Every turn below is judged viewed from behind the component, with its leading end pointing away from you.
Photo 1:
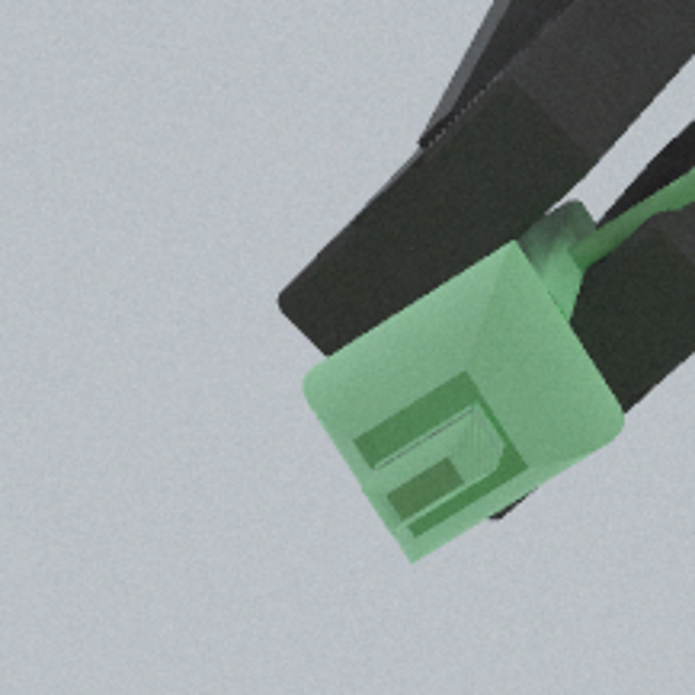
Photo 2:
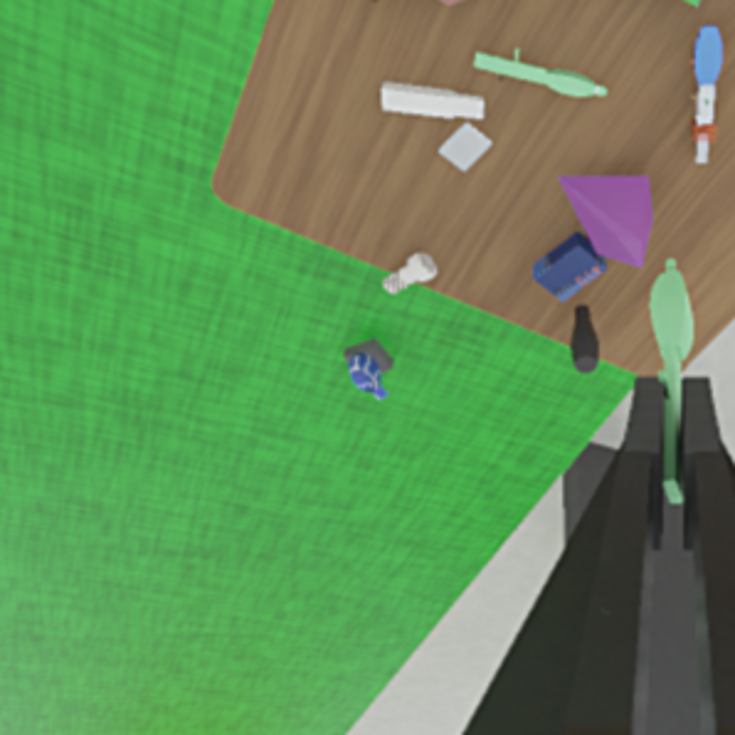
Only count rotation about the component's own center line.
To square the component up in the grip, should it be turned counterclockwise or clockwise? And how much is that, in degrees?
clockwise, 12°
